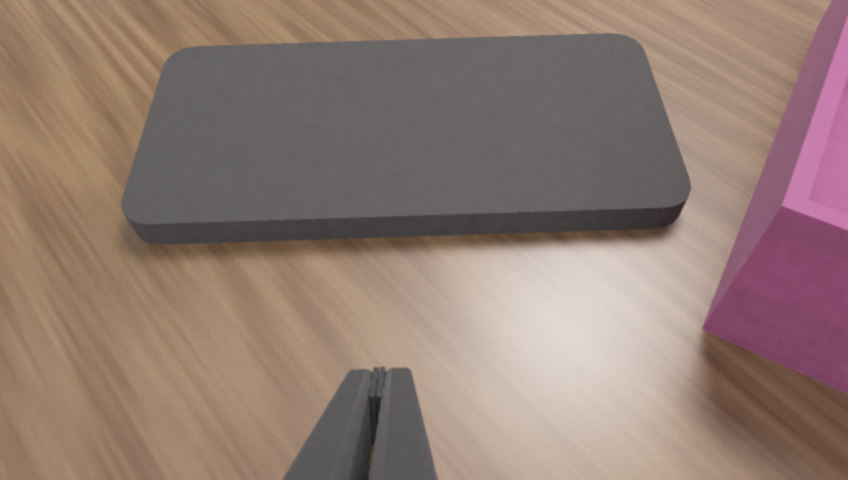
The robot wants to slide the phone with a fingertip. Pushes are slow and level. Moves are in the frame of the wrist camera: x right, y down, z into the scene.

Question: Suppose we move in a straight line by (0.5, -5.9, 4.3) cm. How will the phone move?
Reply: It slides along with almost no turn.
